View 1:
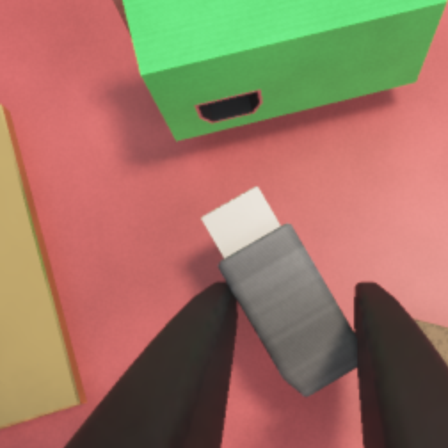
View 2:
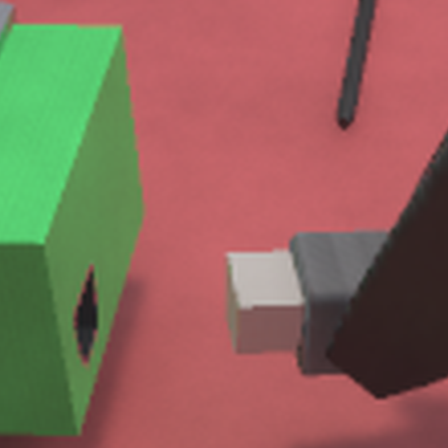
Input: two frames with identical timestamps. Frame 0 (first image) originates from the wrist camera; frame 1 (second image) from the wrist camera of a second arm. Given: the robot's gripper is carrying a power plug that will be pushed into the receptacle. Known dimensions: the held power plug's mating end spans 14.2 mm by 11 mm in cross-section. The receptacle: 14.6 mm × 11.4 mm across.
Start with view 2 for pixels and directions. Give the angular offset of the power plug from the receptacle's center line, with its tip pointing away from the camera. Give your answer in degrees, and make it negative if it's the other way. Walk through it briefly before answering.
If it were straight, the power plug would be seen about 81° from end-on
It's seen about 98° from end-on
Its back end leans 98 - 81 = 17° away from the camera, so its tip points towards the camera
So: -17
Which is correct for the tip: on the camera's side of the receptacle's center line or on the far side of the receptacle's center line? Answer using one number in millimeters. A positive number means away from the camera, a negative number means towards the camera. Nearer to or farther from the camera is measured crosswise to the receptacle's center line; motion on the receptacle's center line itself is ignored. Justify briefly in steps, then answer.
View 2: tip at (231, 308), receptacle at (87, 319)
View 1: tip at (230, 205), receptacle at (230, 108)
Let g be the gap along the axis, d the offset away from view 2's camera, and s the offset downward in view 2
s ≈ -2.7 mm
In view 2 it looks 23.1 mm out along the axis: 0.97 g + 0.23 d = 23.1
In view 1 it looks -5.5 mm across the axis (right is positive): 0.8 d - 0.61 s = -5.5
Solving: g = 25.9 mm, d = -8.9 mm
So: -8.9
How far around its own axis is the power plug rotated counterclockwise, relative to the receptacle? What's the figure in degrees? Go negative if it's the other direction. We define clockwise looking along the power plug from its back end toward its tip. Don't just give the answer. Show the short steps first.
Across its tip, its midline runs from (229, 335) to (232, 279)
Matched to the receptacle, that would run from (229, 335) to (232, 279)
So it's rolled about 0°
So: 0
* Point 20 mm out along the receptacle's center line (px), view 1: (250, 184)
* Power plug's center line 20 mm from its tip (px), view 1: (274, 281)
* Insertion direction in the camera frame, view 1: [-0.25, -0.96, 0.12]
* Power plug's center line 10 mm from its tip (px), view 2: (292, 305)
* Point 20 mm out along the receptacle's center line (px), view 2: (204, 323)
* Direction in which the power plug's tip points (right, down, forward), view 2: [-0.98, 0.08, -0.16]
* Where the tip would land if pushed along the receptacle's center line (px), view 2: (74, 301)
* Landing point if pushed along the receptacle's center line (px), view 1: (204, 100)
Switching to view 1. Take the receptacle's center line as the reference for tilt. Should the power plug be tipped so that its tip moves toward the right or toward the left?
Its tip should move toward the right.
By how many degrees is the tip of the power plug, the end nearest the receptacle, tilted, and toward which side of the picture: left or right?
16° to the left
